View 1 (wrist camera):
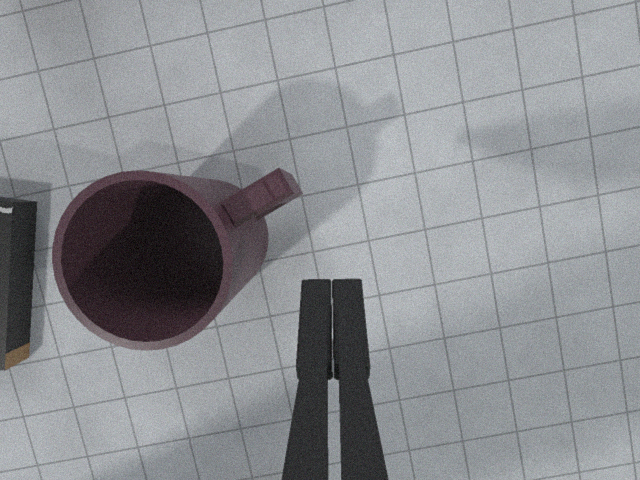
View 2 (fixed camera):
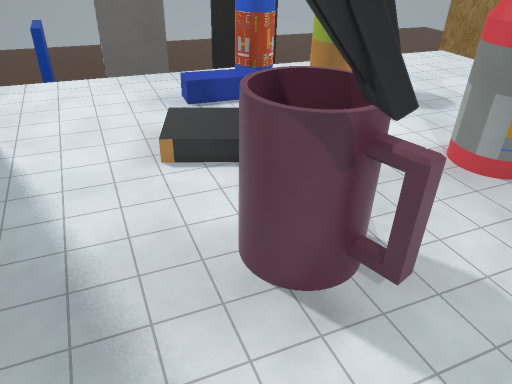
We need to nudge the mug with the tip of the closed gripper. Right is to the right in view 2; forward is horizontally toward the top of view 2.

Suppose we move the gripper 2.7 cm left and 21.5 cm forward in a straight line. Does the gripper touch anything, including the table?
No.
